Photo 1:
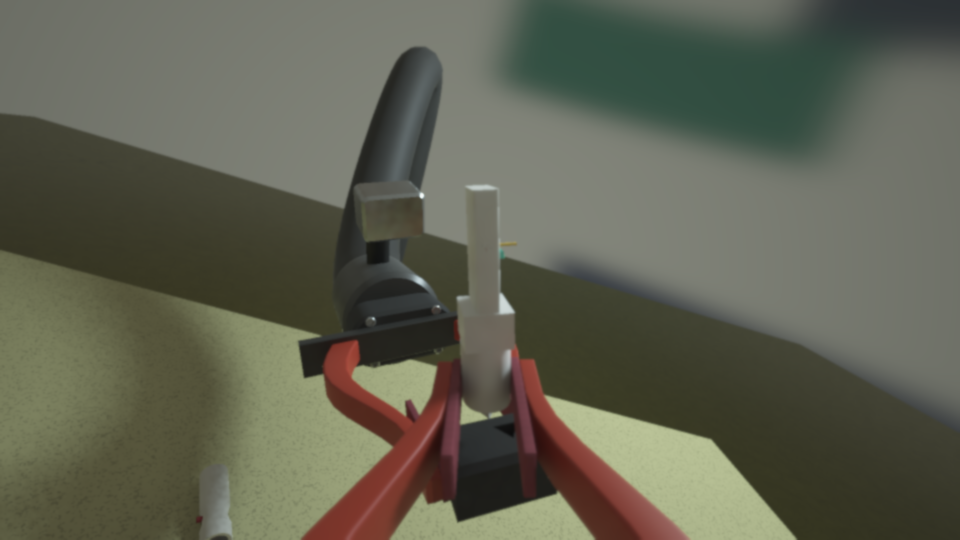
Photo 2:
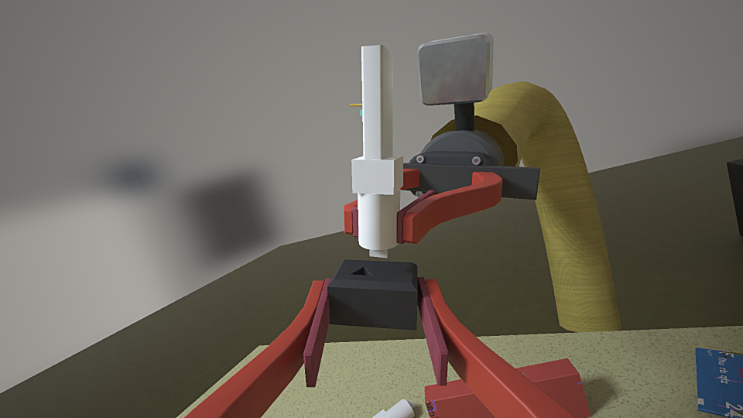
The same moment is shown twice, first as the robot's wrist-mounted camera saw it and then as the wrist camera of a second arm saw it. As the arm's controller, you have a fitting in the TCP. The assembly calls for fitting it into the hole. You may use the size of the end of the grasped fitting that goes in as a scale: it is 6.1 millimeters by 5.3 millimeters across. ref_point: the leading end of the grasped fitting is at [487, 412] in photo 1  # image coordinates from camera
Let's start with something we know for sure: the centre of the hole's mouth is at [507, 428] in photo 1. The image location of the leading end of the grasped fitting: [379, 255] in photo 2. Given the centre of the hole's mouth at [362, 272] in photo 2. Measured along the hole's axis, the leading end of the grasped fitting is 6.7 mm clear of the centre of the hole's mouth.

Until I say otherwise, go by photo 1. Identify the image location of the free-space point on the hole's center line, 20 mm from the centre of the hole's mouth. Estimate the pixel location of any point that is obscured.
[507, 367]

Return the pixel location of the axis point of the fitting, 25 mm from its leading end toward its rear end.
[484, 332]

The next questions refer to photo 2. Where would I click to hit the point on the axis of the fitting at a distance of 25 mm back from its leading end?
[379, 182]

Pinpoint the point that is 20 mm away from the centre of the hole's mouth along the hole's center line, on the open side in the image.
[361, 216]

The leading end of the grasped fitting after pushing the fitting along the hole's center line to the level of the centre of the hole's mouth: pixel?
[379, 273]

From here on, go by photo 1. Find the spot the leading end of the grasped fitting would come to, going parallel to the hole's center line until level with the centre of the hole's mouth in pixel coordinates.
[487, 432]

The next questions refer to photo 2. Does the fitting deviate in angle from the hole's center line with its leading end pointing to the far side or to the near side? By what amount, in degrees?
0°

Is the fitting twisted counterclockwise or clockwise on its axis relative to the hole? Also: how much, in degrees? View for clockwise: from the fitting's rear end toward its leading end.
8° clockwise

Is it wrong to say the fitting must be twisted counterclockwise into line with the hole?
No

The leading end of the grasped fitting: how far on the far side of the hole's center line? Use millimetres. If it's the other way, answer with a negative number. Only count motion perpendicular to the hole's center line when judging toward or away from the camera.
-1.3

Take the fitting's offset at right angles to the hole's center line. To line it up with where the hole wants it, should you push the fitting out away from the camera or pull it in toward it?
Push out
